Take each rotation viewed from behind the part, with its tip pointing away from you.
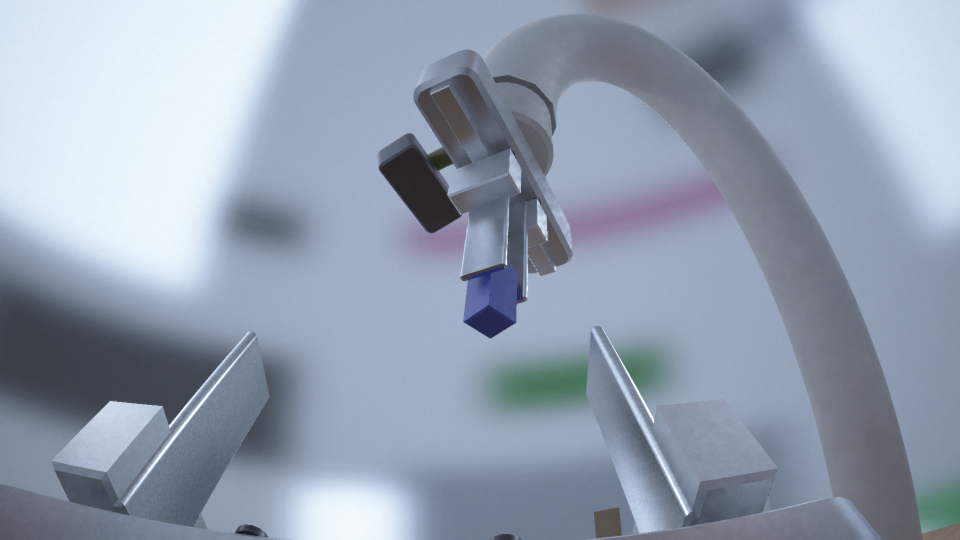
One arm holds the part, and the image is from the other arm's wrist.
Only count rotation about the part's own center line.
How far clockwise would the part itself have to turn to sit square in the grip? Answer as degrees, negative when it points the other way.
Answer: -21.1
